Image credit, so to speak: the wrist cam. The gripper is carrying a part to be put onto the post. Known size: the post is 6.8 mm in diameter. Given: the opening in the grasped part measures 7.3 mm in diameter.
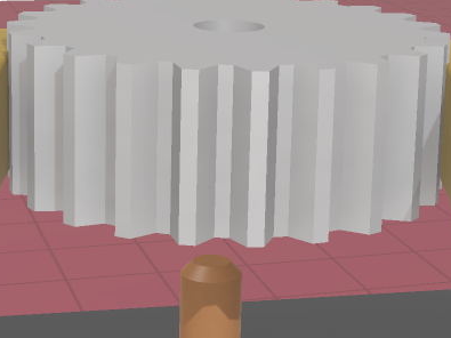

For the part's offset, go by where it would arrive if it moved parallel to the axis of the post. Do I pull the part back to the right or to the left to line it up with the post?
left

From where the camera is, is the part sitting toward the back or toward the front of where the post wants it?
front
